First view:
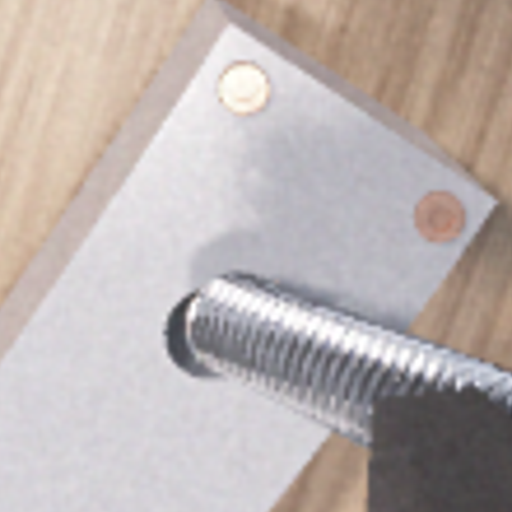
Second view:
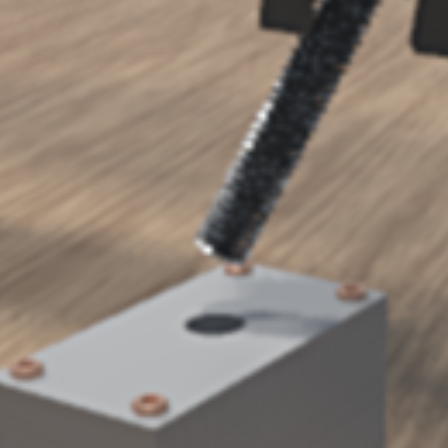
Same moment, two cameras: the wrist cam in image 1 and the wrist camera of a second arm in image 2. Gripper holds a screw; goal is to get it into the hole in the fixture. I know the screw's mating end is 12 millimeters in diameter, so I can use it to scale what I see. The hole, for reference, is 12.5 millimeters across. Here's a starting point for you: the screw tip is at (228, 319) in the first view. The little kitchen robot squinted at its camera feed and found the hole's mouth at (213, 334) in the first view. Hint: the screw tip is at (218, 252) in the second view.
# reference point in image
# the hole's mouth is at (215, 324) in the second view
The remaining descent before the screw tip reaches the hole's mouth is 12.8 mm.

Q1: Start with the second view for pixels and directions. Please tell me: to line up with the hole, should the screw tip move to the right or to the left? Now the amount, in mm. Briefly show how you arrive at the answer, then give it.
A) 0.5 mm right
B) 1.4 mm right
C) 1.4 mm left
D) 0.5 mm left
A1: Tip at (218, 252), hole at (215, 324)
Gap along the axis ≈ 12.8 mm
Pushed straight in, it lands at (221, 312)
Its miss has a component of 6.8 px to the right
Scale that way ≈ 4.93 px/mm
Offset = 6.8 / 4.93 = 1.4 mm
Answer: C
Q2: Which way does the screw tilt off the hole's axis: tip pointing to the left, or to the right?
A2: left
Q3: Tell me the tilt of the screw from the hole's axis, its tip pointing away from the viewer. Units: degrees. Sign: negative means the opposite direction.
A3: 0
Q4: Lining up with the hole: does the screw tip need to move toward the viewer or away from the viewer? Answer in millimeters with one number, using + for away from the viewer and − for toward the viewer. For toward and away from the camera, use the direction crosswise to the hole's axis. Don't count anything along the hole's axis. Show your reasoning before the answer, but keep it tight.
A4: The second view: tip at (218, 252), hole at (215, 324)
The first view: tip at (228, 319), hole at (213, 334)
Let g be the gap along the axis, d the offset away from the second view's camera, and s the offset to the right in the second view
s ≈ 1.4 mm
In the second view it looks 14.2 mm out along the axis: 0.93 g + 0.37 d = 14.2
In the first view it looks -1.4 mm out along the axis: 0.34 g - 0.94 d + 0.07 s = -1.4
Solving: g = 12.8 mm, d = 6.2 mm
Answer: -6.2
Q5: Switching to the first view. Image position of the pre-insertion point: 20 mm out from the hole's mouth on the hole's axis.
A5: (221, 394)
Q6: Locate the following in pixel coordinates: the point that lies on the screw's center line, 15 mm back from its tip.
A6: (303, 353)
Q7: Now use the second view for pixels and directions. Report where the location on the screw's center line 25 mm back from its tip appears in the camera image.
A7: (276, 142)
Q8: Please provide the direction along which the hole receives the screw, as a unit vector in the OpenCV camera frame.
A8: [0.01, 0.88, 0.47]
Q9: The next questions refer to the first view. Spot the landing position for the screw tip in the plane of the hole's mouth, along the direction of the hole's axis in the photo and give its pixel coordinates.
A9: (222, 285)
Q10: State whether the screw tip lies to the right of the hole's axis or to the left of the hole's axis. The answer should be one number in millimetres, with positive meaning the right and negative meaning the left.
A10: 1.9
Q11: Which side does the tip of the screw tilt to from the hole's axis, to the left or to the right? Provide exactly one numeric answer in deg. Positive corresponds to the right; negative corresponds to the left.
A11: -29
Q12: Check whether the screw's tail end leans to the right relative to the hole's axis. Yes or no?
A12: yes
